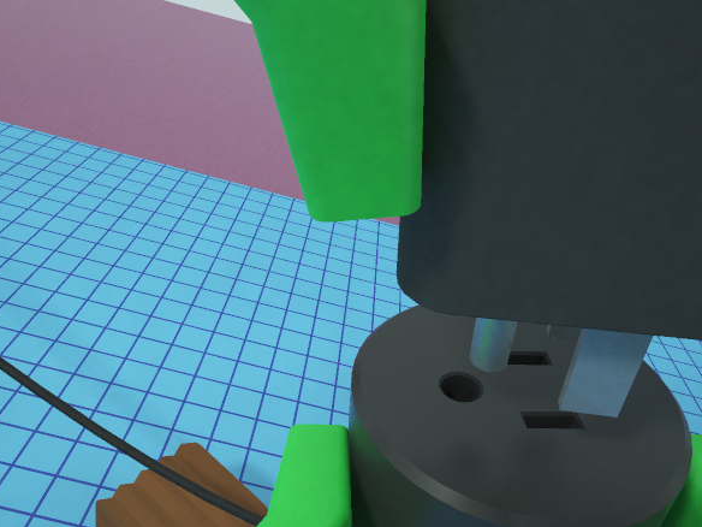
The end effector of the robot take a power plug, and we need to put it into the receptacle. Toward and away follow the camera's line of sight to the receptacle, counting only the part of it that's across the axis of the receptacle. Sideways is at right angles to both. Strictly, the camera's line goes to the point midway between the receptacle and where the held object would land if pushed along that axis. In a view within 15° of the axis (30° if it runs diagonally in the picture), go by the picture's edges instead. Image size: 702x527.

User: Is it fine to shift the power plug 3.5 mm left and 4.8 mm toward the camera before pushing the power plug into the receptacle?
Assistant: Not yet. That move goes the wrong way. Tilt the power plug's tail end 5° away from the camera, pivoting on its tip. Turn it 11° counterclockwise, as seen from its tail end. Shift the power plug 3.5 mm left and 4.8 mm away from the camera. Then push it straight in.
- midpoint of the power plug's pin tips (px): (535, 366)
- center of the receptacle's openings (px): (501, 386)
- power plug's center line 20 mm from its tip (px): (573, 234)
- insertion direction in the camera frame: [-0.01, 0.83, 0.56]
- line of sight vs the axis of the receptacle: 49°
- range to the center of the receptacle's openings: 8.9 cm
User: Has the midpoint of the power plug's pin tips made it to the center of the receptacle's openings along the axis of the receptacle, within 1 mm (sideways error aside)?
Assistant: no
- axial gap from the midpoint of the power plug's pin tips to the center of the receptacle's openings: 9.0 mm
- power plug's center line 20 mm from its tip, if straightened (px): (577, 226)
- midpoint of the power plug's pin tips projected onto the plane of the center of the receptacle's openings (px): (520, 416)
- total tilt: 5°
